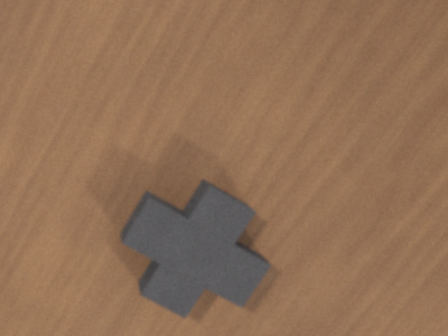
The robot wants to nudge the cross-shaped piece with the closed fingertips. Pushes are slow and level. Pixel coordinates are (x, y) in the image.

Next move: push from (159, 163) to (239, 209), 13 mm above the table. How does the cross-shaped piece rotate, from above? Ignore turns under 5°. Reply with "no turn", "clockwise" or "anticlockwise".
clockwise
